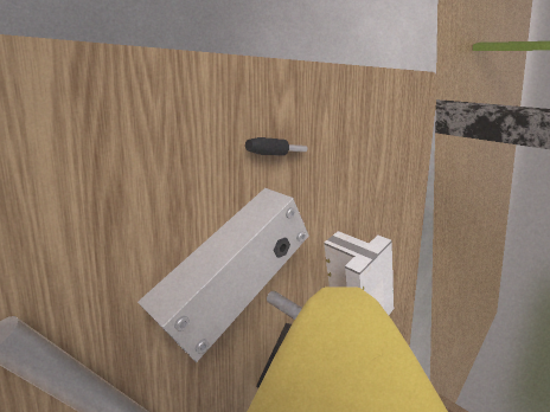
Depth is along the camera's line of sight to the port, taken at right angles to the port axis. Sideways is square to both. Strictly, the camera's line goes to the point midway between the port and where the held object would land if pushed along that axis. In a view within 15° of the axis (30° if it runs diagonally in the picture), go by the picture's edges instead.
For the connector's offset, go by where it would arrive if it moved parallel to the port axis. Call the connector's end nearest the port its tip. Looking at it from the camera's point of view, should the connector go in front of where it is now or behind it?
behind
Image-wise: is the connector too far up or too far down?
Too far down
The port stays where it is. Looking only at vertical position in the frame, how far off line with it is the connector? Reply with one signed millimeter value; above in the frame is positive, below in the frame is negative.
-18 mm
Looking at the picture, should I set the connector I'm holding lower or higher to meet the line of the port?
higher
